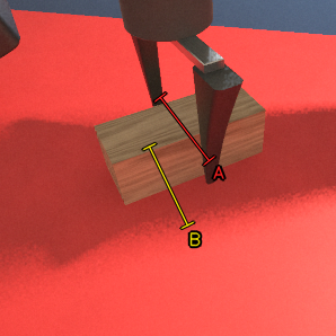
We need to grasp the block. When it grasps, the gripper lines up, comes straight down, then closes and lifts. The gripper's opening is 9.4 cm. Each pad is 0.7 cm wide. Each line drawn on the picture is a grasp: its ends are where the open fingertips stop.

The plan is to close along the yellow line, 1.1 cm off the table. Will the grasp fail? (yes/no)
yes
